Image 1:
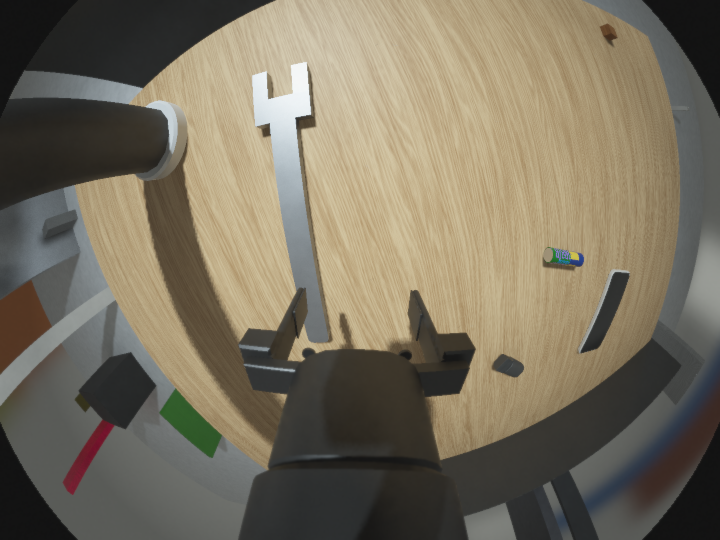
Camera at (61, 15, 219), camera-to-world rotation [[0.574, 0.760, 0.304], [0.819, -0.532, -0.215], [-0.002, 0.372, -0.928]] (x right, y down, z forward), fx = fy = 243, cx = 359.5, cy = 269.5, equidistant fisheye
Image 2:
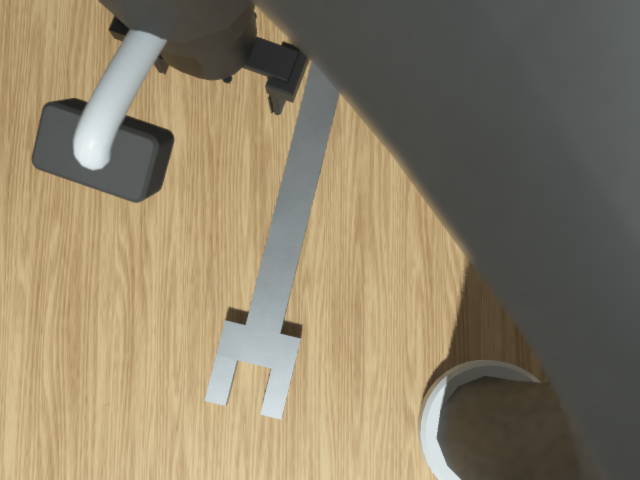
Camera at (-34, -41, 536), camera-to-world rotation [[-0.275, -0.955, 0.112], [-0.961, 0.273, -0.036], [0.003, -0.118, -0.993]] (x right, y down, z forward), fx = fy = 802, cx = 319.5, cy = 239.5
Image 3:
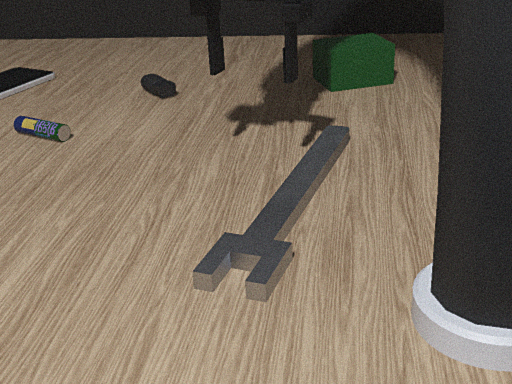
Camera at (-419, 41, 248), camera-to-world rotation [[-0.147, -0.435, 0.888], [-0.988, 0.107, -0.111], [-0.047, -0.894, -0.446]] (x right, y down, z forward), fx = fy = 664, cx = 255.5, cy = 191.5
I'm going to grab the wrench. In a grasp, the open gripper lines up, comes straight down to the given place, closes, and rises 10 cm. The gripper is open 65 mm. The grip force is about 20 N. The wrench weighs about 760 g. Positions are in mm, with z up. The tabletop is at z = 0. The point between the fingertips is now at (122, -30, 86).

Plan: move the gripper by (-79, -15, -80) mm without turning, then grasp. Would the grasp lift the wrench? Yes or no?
Yes

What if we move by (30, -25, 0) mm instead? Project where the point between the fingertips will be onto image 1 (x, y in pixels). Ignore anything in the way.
(353, 349)

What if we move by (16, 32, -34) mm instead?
(405, 273)

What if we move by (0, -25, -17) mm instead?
(330, 306)

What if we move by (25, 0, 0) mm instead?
(379, 328)

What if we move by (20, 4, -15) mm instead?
(379, 308)

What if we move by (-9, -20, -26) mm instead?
(328, 288)

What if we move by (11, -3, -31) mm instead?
(364, 294)

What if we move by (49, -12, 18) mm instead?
(385, 374)
